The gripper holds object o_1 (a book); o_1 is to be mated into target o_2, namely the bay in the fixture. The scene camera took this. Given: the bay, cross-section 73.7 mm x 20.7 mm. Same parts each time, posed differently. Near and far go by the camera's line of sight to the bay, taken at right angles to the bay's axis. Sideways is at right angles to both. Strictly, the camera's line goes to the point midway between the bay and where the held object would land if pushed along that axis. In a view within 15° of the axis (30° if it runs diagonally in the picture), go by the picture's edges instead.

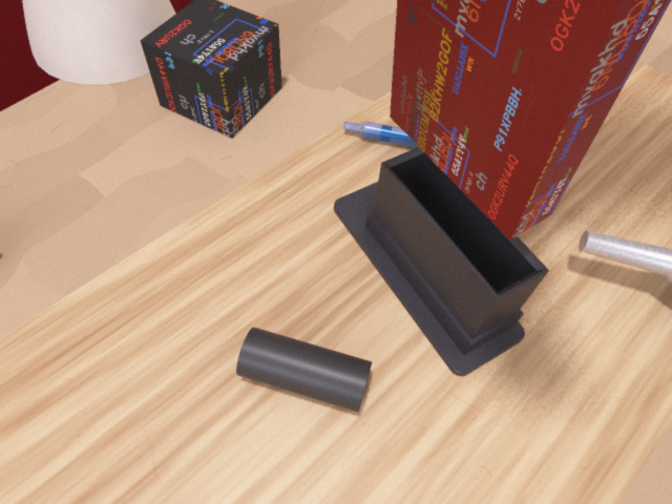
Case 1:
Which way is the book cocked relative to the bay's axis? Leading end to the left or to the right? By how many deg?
4° right
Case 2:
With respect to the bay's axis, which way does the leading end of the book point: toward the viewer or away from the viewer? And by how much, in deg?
4° away
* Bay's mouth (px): [459, 212]
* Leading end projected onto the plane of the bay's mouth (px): [450, 202]

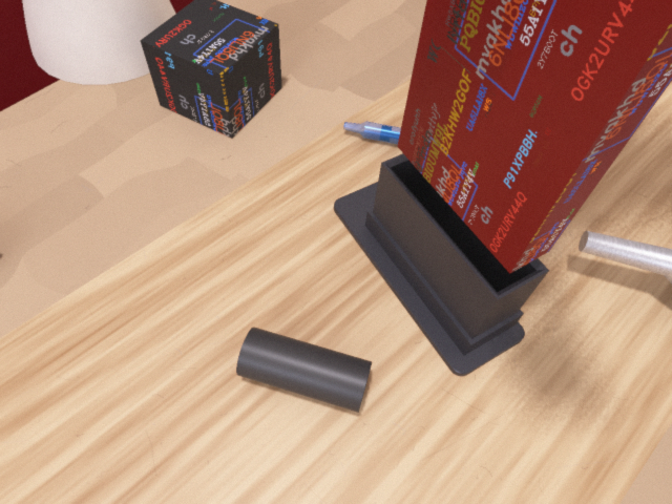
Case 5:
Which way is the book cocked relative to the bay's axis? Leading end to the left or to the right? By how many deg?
0°
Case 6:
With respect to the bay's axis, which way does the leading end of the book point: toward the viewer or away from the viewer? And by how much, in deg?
0°
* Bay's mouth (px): [459, 212]
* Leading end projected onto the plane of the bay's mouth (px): [460, 213]

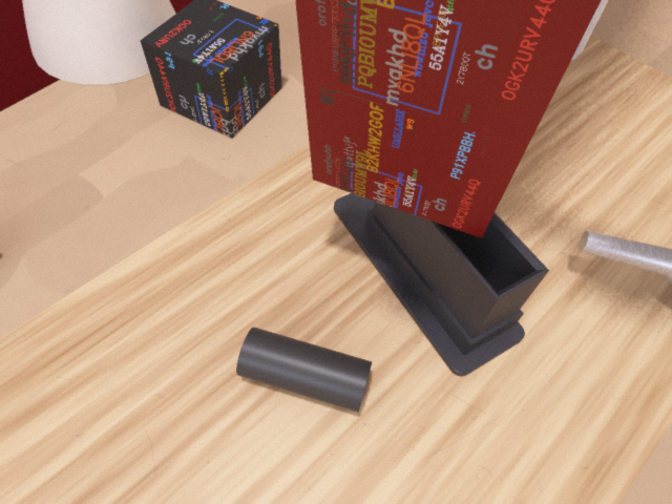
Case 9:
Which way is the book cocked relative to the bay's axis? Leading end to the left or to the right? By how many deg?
1° right
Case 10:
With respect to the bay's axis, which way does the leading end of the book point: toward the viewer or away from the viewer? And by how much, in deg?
7° away
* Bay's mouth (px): [459, 212]
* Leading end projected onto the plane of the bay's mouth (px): [399, 200]

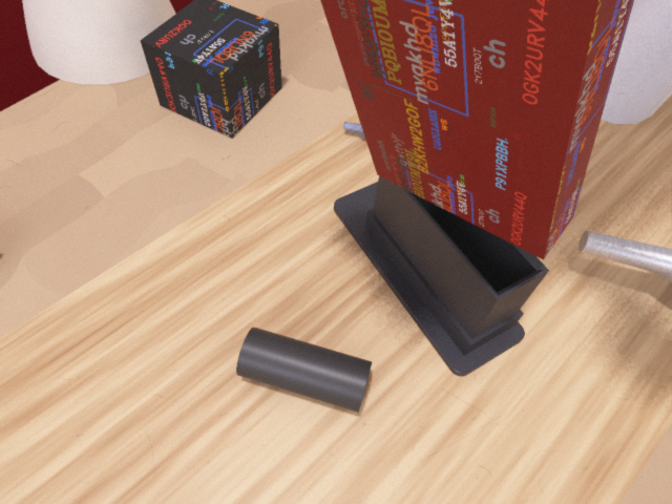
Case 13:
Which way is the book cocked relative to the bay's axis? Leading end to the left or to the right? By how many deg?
14° right
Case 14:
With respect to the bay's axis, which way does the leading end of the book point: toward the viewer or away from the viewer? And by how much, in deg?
13° away
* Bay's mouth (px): [459, 212]
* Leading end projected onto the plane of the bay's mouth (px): [455, 226]

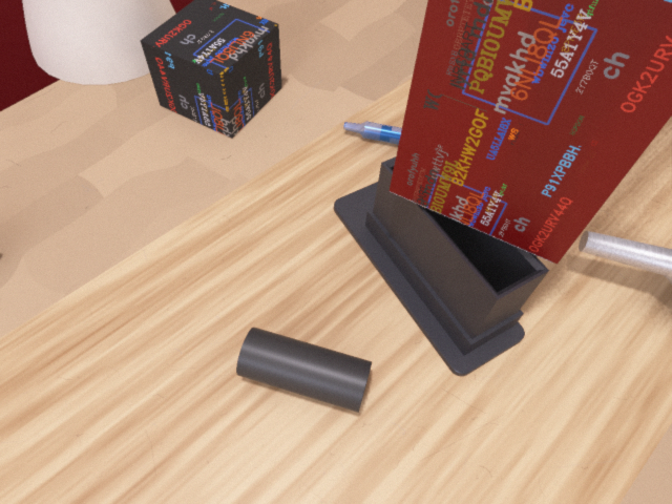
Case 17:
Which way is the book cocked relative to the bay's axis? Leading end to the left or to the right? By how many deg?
0°
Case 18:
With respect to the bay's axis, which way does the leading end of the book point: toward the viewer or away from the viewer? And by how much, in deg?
0°
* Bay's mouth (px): [459, 212]
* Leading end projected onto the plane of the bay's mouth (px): [475, 214]

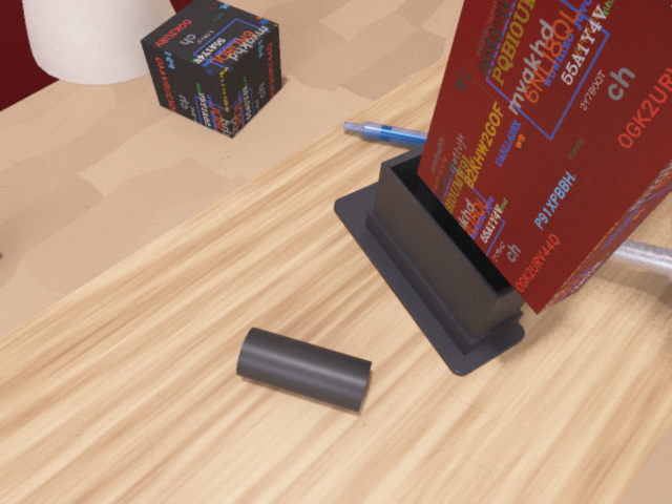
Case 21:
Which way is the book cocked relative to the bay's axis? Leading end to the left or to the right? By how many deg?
0°
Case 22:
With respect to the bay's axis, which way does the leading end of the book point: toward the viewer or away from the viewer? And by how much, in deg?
0°
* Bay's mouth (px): [459, 212]
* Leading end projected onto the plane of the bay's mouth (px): [482, 246]

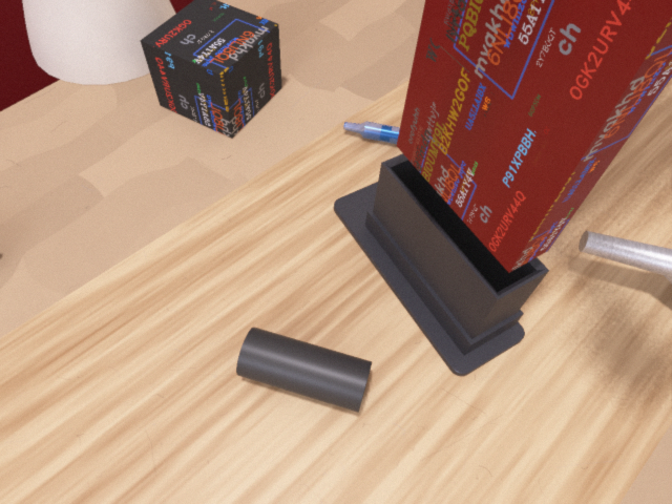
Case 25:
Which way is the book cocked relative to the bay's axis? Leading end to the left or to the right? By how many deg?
0°
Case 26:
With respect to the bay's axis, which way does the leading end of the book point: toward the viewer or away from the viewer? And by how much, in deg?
0°
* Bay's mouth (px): [459, 212]
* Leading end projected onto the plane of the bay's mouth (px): [459, 212]

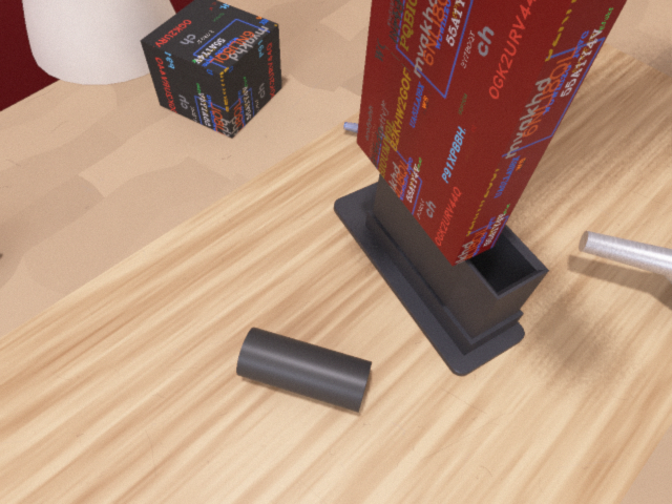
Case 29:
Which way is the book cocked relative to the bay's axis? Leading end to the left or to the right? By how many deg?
0°
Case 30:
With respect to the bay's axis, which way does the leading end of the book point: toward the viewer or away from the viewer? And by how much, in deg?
0°
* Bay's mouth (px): [459, 212]
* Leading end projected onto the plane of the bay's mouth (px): [417, 201]
